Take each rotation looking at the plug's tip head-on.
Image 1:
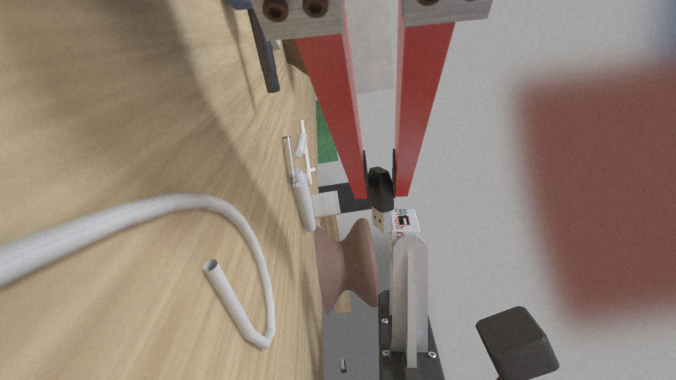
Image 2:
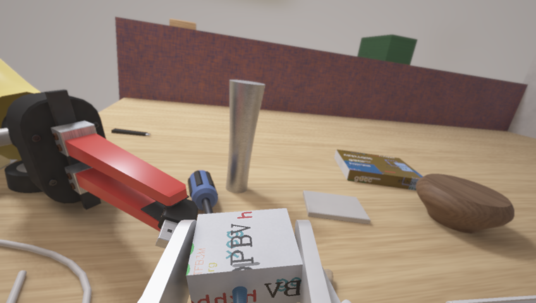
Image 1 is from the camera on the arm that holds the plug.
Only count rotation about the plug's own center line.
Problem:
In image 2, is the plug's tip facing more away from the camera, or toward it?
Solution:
toward

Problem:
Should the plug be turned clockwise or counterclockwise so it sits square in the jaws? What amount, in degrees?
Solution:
counterclockwise, 27.7°
